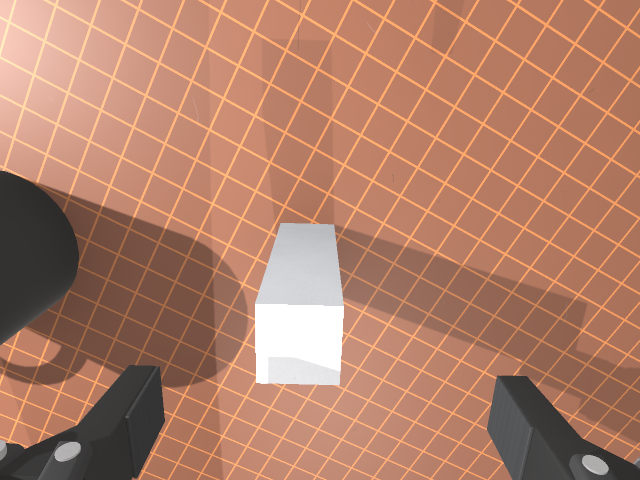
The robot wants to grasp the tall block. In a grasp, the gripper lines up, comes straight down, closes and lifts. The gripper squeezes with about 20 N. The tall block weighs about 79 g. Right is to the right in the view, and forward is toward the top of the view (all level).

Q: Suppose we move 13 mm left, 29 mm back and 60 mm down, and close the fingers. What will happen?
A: The fingers miss it, and close on air.

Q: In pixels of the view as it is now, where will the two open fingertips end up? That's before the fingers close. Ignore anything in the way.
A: (188, 361) and (402, 367)
